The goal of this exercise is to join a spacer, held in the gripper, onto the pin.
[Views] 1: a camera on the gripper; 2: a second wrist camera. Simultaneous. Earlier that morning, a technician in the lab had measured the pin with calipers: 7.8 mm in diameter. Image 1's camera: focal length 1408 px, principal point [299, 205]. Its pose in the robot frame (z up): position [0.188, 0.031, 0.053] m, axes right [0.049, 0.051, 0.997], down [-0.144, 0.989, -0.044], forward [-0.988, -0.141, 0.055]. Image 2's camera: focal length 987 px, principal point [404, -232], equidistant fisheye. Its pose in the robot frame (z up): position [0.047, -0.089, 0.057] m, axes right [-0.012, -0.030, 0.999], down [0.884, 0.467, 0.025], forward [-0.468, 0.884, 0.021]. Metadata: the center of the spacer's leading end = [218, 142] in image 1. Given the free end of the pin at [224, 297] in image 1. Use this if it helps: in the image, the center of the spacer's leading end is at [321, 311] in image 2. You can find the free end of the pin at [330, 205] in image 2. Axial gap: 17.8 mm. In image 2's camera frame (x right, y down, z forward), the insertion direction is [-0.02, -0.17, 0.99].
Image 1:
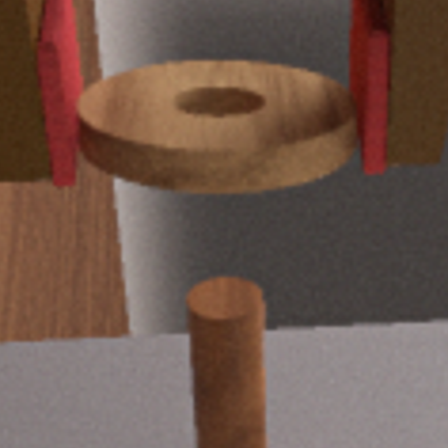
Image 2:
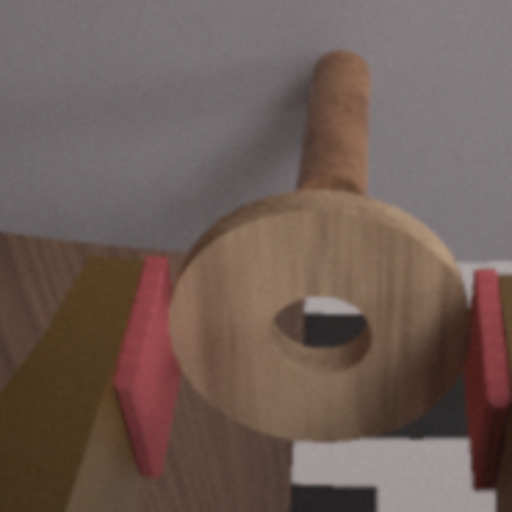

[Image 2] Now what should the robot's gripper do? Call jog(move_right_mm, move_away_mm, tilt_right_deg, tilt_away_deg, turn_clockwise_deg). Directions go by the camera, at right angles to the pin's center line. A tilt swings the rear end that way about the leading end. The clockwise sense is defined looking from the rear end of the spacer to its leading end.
jog(0.0, 0.2, -2, 7, 0)
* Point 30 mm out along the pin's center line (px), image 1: [212, 25]
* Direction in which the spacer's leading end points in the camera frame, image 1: [-0.02, 0.92, 0.39]
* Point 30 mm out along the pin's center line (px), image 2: [313, 404]
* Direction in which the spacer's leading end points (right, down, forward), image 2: [-0.06, -0.06, 1.00]
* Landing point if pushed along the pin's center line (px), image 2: [330, 204]
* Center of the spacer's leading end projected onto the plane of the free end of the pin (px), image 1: [224, 296]
